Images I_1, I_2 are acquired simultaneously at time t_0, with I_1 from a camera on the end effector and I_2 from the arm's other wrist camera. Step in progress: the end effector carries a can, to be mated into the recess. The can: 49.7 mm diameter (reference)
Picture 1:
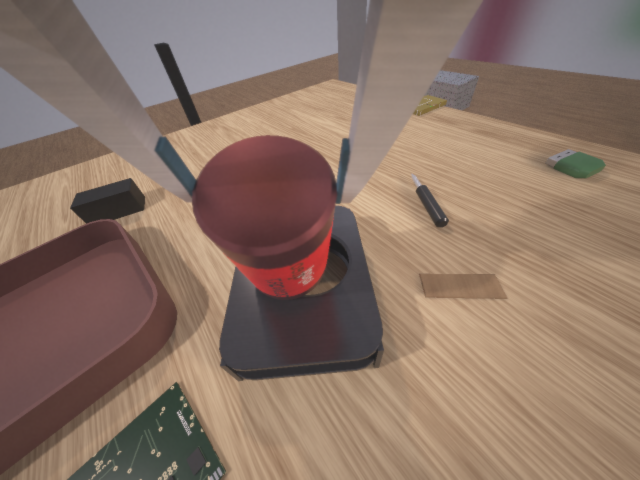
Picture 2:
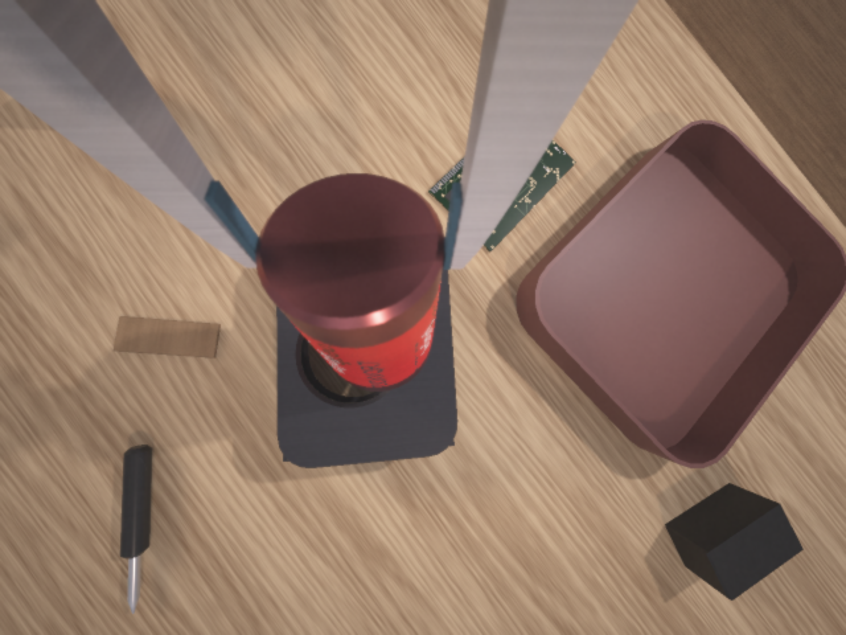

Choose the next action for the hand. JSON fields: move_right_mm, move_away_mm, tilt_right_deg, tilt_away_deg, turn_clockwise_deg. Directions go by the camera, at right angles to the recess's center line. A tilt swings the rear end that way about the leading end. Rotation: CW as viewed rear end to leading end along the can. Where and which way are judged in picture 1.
{"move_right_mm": 15.0, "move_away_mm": 2.4, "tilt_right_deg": -1, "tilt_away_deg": 20, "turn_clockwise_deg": 0}
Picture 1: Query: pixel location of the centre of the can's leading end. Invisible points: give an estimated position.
(287,260)
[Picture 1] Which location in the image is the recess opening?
(310,259)
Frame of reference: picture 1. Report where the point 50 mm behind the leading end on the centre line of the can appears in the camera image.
(277,226)
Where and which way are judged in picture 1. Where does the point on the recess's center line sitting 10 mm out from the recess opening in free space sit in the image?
(309,250)
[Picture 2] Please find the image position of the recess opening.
(352,351)
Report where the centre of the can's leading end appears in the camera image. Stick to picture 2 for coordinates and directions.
(380,340)
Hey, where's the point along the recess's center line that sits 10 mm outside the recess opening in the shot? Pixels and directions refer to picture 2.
(350,352)
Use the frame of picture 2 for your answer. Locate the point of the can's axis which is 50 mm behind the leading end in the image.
(366,293)
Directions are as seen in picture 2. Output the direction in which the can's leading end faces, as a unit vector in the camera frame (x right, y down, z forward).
[-0.01, 0.43, 0.90]
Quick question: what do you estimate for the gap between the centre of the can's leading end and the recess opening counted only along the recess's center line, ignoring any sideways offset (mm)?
8 mm
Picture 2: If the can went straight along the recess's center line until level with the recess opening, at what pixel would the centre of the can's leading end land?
(380,340)
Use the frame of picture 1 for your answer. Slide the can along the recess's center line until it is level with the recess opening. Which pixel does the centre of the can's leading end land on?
(289,268)
